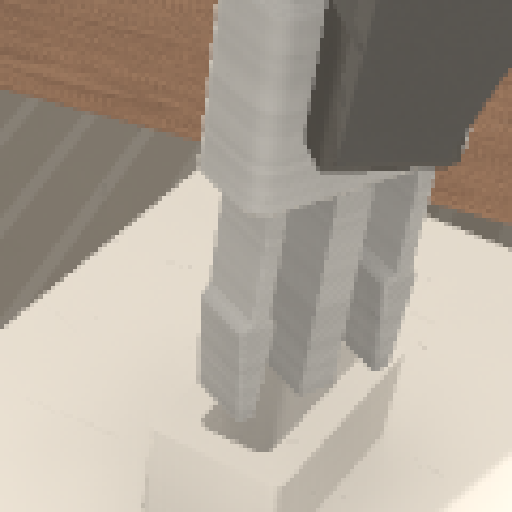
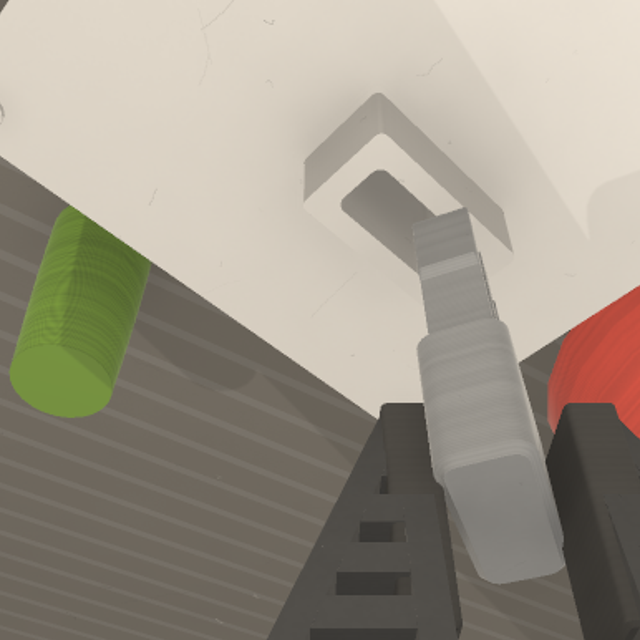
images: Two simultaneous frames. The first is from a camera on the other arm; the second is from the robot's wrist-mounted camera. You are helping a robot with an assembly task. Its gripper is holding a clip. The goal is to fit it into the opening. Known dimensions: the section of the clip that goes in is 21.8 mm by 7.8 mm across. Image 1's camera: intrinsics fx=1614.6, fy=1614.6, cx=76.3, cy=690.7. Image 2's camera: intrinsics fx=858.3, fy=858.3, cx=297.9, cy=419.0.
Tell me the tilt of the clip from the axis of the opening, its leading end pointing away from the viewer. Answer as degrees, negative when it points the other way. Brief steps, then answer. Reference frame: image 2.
If it were straight, the clip would be seen about 38° from end-on
It's seen about 39° from end-on
Its back end leans 39 - 38 = 1° away from the viewer, so its leading end points toward the viewer
Answer: -1

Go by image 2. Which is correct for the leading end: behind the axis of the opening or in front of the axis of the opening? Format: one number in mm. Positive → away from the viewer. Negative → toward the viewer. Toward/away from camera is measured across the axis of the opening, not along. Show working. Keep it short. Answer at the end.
Image 2: leading end at (456, 268), opening at (411, 232)
Image 1: leading end at (293, 372), opening at (282, 387)
Let g be the gap along the axis, d the offset away from image 2's camera, and s the offset to the right in image 2
s ≈ 5.7 mm
In image 2 it looks 6.1 mm out along the axis: 0.57 g + 0.82 d - 0.03 s = 6.1
In image 1 it looks 1.7 mm out along the axis: 0.79 g - 0.34 d - 0.5 s = 1.7
Solving: g = 7.0 mm, d = 2.8 mm
Answer: 2.8

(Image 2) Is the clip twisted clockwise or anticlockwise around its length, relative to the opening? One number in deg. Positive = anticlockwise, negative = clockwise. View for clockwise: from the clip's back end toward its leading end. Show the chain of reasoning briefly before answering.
Across its leading end, its midline runs from (429, 276) to (482, 260)
Matched to the opening, that would run from (435, 284) to (477, 252)
So it's rolled about 25° clockwise
Answer: -25

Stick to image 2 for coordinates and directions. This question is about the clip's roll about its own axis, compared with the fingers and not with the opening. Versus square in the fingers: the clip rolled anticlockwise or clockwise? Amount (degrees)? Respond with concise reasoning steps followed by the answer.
Across its leading end, its midline runs from (429, 276) to (482, 260)
Square in the fingers, that would run from (429, 268) to (483, 268)
So it's rolled about 22° anticlockwise
Answer: 22 degrees anticlockwise
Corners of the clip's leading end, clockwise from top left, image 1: (195, 378), (346, 324), (390, 365), (237, 423)
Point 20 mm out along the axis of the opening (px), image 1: (313, 230)
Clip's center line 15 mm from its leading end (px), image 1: (316, 252)
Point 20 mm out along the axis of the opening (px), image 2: (421, 319)
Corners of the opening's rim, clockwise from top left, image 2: (335, 204), (380, 165), (482, 258), (438, 291)
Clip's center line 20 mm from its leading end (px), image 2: (475, 365)
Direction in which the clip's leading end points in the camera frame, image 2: [0.00, -0.74, 0.67]
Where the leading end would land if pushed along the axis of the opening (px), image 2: (451, 240)
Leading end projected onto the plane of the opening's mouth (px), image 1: (283, 423)
